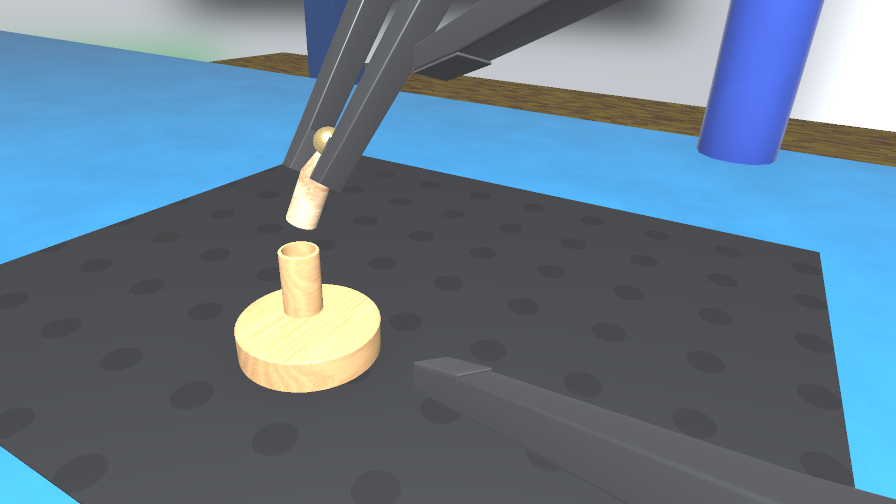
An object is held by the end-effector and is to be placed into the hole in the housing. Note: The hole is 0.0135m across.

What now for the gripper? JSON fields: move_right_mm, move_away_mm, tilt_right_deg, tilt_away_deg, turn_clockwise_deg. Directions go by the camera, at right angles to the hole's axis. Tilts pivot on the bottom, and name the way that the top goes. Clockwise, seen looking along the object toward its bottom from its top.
{"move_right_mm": -1.9, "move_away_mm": -15.4, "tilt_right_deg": -21, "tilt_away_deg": 2, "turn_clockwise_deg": 0}
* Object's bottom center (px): [300, 222]
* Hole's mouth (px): [298, 249]
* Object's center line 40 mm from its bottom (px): [330, 134]
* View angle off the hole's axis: 64°
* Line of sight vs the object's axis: 67°
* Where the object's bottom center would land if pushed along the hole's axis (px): [301, 233]
